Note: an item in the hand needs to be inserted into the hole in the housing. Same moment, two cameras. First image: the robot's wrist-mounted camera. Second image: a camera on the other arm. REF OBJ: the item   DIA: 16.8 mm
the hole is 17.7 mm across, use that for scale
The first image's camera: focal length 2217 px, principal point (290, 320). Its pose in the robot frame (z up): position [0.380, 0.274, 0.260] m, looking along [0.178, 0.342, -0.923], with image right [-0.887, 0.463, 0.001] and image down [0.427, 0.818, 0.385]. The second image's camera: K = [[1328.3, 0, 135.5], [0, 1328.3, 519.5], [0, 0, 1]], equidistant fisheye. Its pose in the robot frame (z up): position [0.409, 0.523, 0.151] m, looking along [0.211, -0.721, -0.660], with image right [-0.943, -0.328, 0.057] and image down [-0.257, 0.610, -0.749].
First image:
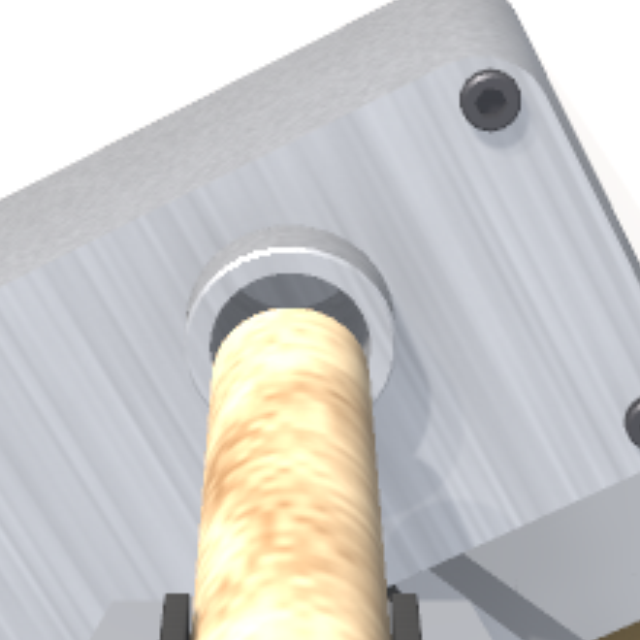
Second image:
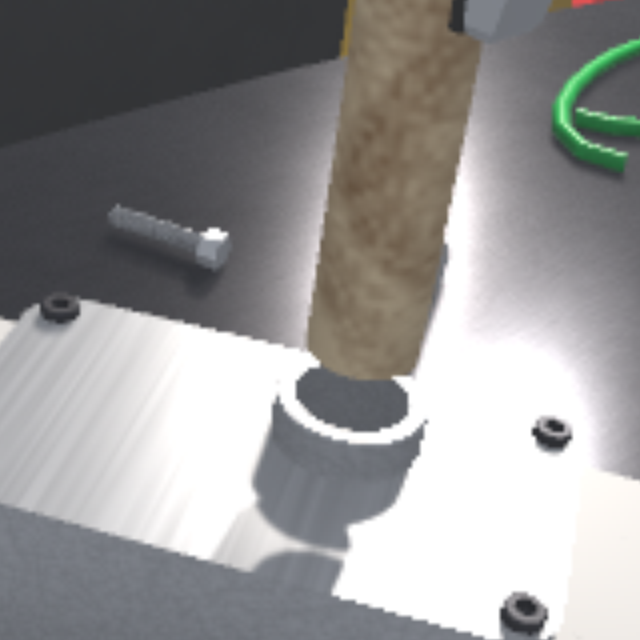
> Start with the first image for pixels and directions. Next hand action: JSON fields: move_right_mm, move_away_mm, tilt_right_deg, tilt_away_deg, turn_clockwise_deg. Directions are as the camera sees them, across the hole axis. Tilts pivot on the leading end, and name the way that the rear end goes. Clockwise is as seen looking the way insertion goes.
{"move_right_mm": 0.0, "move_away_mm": 0.0, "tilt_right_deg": 0, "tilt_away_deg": 0, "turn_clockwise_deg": 0}

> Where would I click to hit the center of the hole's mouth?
(290, 347)

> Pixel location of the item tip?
(290, 380)

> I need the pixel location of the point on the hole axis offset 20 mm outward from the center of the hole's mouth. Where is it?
(290, 426)

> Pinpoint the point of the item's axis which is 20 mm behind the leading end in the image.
(290, 465)

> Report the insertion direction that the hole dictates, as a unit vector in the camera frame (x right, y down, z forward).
[0.00, -0.39, 0.92]

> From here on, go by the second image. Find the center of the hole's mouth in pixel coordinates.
(353, 396)

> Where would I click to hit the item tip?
(362, 347)

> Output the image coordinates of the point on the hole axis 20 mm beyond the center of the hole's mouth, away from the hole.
(374, 281)

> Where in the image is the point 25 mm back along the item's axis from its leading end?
(390, 195)

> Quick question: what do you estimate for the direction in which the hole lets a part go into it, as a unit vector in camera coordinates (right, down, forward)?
[-0.06, 0.75, 0.66]

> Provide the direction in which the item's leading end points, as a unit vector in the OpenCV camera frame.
[-0.06, 0.75, 0.66]

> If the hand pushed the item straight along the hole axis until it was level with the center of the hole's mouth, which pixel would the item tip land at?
(353, 396)

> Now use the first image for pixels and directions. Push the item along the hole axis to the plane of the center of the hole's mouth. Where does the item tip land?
(290, 347)
